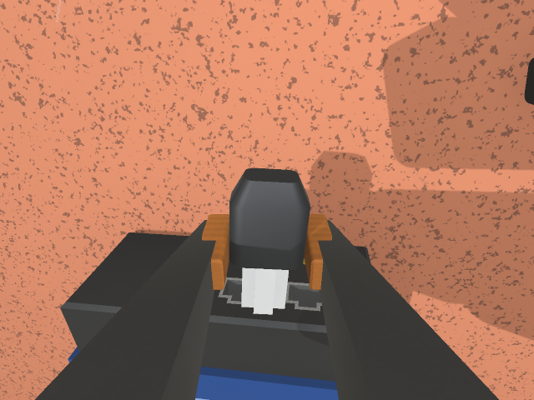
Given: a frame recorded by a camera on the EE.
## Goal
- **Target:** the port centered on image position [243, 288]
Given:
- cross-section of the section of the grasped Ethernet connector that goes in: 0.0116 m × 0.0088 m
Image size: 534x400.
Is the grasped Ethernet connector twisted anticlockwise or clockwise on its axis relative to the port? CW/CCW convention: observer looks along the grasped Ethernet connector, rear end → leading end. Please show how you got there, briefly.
Across its leading end, its midline runs from (242, 298) to (284, 300)
Matched to the port, that would run from (242, 296) to (283, 302)
So it's rolled about 7° anticlockwise
Answer: Anticlockwise
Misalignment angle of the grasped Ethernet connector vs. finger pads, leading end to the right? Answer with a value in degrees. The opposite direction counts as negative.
-3
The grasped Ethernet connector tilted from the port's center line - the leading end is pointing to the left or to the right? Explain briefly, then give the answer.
Leading end at (263, 299)
30 mm back along its center line: (269, 203)
If it were straight, that would be at (260, 204)
The difference has a component of 9.8 px to the right
At about 4.26 px/mm, that's 9.8 / 4.26 = 2.3 mm
Its rear end leans asin(2.3 / 30) = 4° that way, so its leading end points to the left
Answer: Left
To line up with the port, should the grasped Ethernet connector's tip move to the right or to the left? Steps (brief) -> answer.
Leading end at (263, 299), port at (243, 288)
Gap along the axis ≈ 9.1 mm
Pushed straight in, it lands at (263, 322)
Its miss has a component of 19.0 px to the right
Scale that way ≈ 3.23 px/mm
Offset = 19.0 / 3.23 = 5.9 mm
Answer: Left
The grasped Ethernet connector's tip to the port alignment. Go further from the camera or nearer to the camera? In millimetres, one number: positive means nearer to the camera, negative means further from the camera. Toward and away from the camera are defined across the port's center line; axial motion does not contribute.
-14.6
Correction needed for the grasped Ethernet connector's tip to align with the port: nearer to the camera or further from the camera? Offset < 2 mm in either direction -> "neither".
Further
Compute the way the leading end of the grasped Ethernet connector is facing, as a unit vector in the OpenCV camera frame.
[-0.06, 0.90, 0.44]
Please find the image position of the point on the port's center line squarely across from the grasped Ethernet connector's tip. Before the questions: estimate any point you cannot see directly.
(241, 266)
